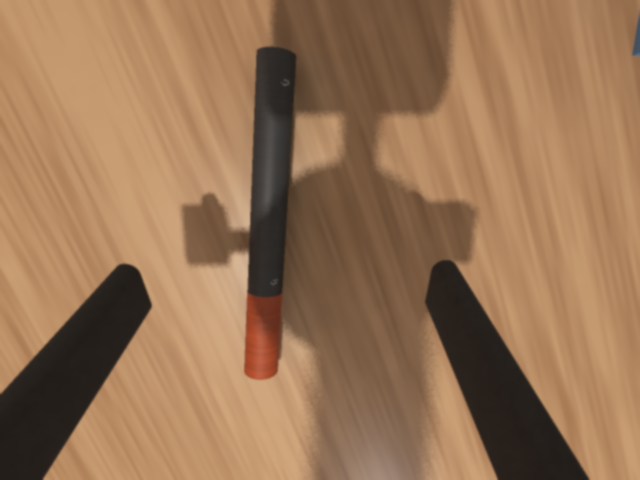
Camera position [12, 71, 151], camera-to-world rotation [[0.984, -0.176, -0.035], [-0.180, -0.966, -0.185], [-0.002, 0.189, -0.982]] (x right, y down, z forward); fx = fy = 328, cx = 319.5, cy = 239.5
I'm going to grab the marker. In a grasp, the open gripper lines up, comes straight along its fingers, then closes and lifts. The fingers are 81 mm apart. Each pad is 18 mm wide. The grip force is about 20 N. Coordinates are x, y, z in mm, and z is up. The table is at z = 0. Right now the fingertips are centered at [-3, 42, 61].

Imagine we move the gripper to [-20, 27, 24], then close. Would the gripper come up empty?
Yes.

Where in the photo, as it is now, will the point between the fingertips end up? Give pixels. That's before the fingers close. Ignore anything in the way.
[263, 297]

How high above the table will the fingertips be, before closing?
24 mm
